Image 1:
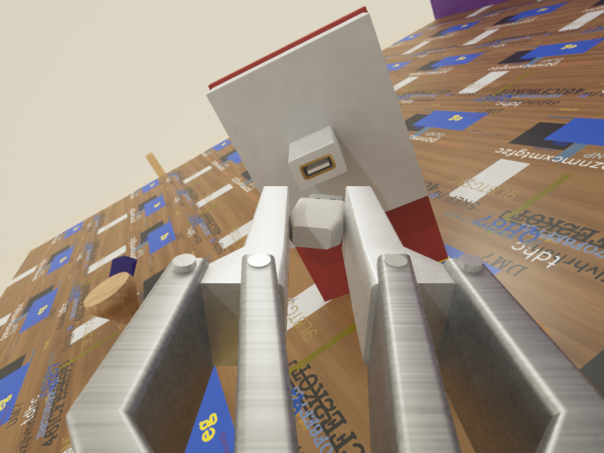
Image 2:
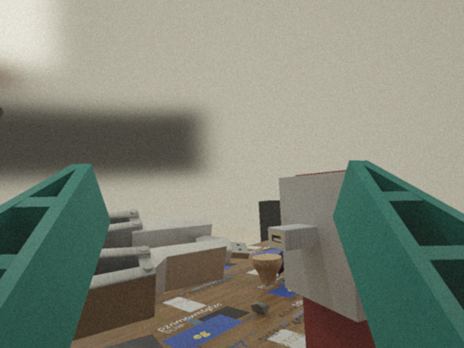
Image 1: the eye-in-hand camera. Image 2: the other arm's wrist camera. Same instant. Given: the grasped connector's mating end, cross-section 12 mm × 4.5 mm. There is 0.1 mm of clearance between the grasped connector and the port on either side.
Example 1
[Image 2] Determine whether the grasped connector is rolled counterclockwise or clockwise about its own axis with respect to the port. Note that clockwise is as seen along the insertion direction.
clockwise

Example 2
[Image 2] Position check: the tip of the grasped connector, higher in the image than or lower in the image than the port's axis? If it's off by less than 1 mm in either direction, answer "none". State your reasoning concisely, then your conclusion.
Leading end at (246, 250), port at (276, 238)
Gap along the axis ≈ 22.4 mm
Pushed straight in, it lands at (277, 246)
Its miss has a component of 7.9 px down in the image
Scale that way ≈ 1.54 px/mm
Offset = 7.9 / 1.54 = 5.1 mm
=> lower

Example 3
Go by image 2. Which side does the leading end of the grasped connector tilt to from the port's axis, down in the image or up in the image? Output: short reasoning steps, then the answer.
Leading end at (246, 250)
10 mm back along its center line: (231, 249)
If it were straight, that would be at (232, 252)
The difference has a component of 3.1 px up in the image
At about 1.64 px/mm, that's 3.1 / 1.64 = 1.9 mm
Its back end leans asin(1.9 / 10) = 11° that way, so its leading end points down in the image
=> down

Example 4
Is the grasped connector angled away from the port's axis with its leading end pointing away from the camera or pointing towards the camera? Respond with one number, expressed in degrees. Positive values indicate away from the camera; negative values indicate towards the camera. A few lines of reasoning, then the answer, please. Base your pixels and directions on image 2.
If it were straight, the grasped connector would be seen about 65° from end-on
It's seen about 71° from end-on
Its back end leans 71 - 65 = 6° away from the camera, so its leading end points towards the camera
=> -6
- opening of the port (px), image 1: (317, 167)
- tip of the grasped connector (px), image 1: (326, 200)
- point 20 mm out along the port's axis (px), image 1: (319, 186)
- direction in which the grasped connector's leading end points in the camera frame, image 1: [0.20, -0.39, 0.90]
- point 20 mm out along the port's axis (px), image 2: (249, 242)
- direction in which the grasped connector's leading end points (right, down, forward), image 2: [0.96, 0.13, 0.25]
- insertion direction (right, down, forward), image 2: [0.92, -0.03, 0.40]
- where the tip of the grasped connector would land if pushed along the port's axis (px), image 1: (323, 177)

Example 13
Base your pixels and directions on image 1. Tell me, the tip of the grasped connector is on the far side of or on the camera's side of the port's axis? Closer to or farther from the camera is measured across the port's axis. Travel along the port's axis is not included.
far side
